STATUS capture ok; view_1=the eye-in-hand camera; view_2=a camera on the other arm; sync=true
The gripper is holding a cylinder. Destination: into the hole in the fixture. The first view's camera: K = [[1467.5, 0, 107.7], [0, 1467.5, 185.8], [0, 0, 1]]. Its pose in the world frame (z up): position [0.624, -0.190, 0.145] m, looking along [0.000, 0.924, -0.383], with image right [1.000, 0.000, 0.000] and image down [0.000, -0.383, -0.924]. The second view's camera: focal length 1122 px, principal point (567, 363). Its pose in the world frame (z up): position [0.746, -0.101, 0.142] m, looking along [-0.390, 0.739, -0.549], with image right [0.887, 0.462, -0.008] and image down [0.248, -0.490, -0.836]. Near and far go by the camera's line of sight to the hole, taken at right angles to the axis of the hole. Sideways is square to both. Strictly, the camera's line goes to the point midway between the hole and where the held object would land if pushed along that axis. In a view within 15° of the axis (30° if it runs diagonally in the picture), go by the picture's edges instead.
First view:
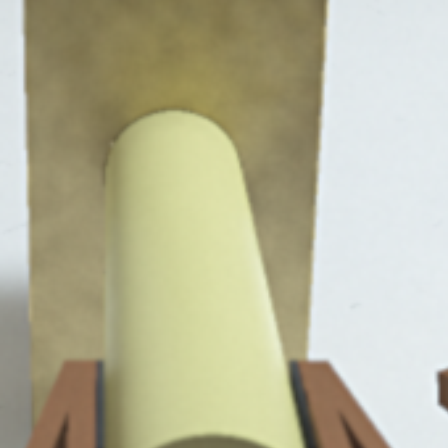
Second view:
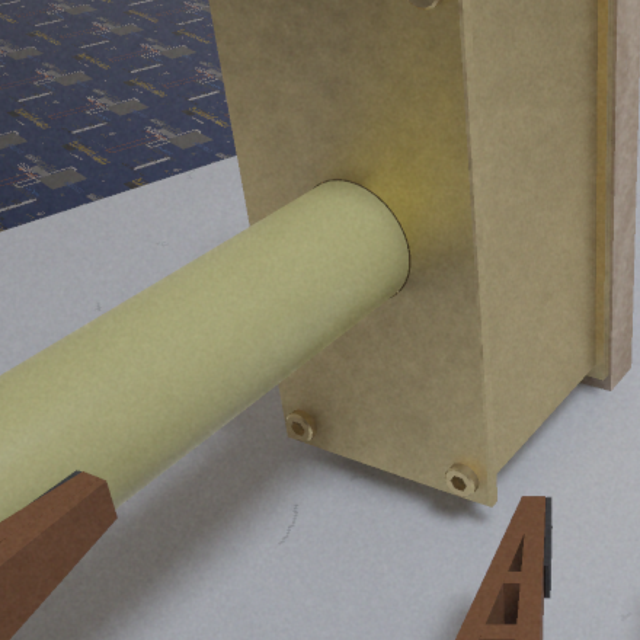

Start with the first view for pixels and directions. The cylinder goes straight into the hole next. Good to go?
Yes. It's lined up and straight, so guide it straight in.
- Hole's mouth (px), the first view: (172, 173)
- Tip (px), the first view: (172, 174)
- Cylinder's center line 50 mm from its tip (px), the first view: (187, 315)
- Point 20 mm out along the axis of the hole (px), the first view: (177, 223)
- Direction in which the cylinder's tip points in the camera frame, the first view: [0.00, -0.38, 0.92]
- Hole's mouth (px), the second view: (355, 241)
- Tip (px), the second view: (354, 242)
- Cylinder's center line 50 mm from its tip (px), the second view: (135, 391)
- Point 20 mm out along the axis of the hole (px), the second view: (278, 293)
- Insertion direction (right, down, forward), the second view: [0.46, -0.49, 0.74]
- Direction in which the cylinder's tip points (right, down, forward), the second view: [0.46, -0.49, 0.74]
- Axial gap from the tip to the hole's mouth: 0.2 mm
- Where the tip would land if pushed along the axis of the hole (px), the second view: (355, 241)
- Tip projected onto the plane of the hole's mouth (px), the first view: (172, 173)
